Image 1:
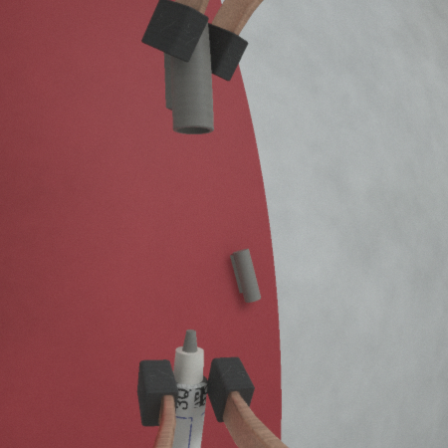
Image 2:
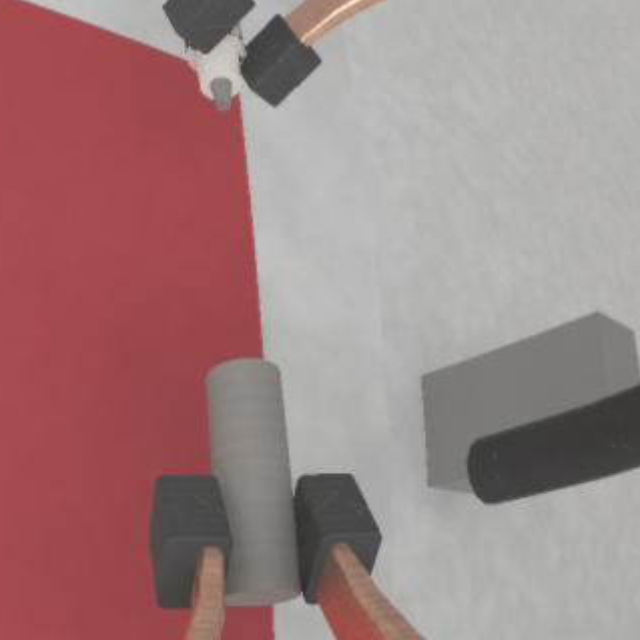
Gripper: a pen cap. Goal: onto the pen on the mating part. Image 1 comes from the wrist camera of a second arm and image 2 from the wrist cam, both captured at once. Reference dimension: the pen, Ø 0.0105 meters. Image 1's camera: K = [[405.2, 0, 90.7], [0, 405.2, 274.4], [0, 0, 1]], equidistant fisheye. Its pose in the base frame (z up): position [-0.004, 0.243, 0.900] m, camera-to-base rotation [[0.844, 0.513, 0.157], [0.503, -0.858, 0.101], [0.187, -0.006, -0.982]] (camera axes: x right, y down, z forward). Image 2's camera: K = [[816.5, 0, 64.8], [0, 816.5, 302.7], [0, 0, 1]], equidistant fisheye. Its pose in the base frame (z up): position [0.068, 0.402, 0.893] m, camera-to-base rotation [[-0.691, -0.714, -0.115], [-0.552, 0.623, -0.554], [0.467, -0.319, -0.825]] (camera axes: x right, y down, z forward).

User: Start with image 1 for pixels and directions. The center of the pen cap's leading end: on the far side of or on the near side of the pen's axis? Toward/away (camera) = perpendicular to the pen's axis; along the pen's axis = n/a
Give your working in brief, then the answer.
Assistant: Image 1: leading end at [193, 130], pen at [191, 330]
Image 2: leading end at [243, 374], pen at [224, 105]
Let g be the gap along the axis, d the offset away from image 1's camera, and s the offset to the right in image 1
s ≈ -0.5 mm
In image 1 it looks 64.1 mm out along the axis: 0.96 g + 0.28 d = 64.1
In image 2 it looks -2.6 mm across the axis (right is positive): -0.93 d - 0.37 s = -2.6
Solving: g = 65.9 mm, d = 3.0 mm
Final answer: Far side
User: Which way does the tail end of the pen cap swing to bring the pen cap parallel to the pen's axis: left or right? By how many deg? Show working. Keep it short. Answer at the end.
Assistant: Leading end at [193, 130]
20 mm back along its center line: [191, 74]
If it were straight, that would be at [191, 74]
The difference has a component of 0.0 px right
At about 2.97 px/mm, that's 0.0 / 2.97 = 0.0 mm
Its tail end leans asin(0.0 / 20) = 0° that way
Final answer: 0°
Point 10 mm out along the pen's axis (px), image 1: [192, 301]
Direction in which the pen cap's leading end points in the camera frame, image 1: [0.00, 0.99, 0.15]
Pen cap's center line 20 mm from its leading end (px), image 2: [251, 479]
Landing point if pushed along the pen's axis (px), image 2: [213, 112]
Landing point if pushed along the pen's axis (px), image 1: [189, 328]
